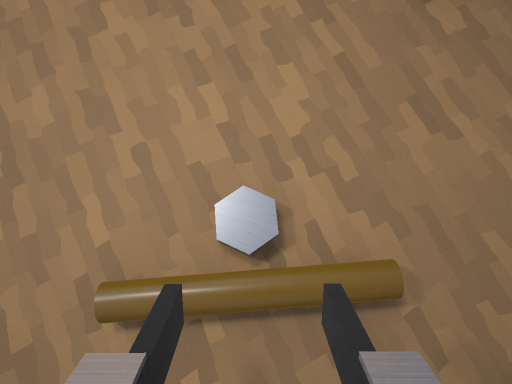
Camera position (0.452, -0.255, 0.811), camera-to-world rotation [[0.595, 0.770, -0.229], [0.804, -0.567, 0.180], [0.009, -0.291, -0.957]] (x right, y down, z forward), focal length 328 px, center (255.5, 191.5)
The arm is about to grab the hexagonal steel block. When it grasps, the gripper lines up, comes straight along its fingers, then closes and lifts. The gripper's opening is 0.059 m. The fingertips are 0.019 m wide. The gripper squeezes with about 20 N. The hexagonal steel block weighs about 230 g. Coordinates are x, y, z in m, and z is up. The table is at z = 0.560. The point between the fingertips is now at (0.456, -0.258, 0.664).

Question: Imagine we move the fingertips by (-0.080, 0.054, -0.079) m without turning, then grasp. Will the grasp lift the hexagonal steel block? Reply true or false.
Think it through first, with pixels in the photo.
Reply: Open fingertips: (207, 162) and (287, 162)
Their height above the table: 0.025 m
Way in: clear.
Between the pads: nothing. They close 0.008 m to the side of it.
Answer: false

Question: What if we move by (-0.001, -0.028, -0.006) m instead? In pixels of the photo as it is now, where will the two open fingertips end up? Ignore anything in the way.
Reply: (129, 342) and (267, 341)

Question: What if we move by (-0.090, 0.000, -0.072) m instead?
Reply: (133, 190) and (218, 190)
